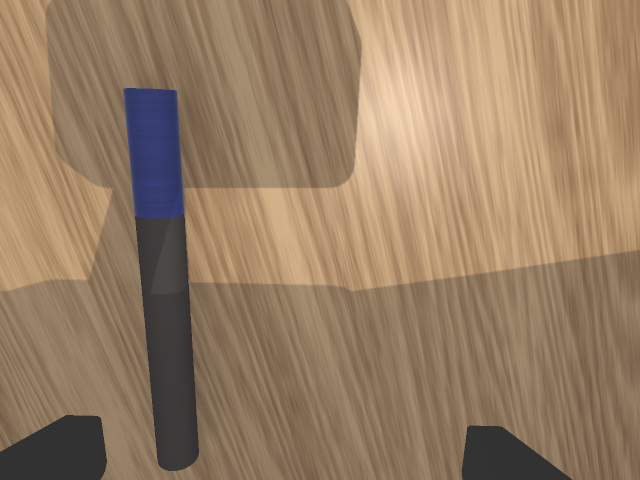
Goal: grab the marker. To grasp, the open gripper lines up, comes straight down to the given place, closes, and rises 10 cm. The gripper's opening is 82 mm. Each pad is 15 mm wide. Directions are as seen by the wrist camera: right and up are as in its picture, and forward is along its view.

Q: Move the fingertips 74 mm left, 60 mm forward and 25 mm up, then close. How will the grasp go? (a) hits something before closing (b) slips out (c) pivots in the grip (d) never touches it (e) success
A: e
